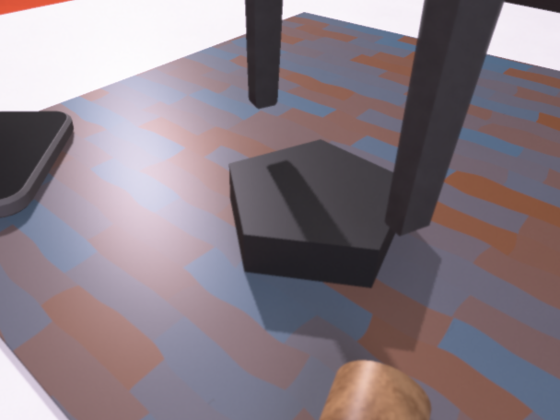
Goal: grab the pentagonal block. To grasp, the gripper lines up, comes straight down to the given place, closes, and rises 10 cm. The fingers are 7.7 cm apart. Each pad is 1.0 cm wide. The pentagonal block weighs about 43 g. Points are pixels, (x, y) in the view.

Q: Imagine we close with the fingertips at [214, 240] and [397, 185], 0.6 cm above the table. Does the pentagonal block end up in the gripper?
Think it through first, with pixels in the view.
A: Way in: clear.
The fingers overlap it by 1.1 cm from their tips.
Width at the pads: 6.1 cm
Once gripped, the pads press on it about 20° from head-on.
Weight: about 43 g
Center of mass: [313, 207], 0.1 cm horizontally from the middle of where it's gripped
The pads can hold that.
Answer: Yes.
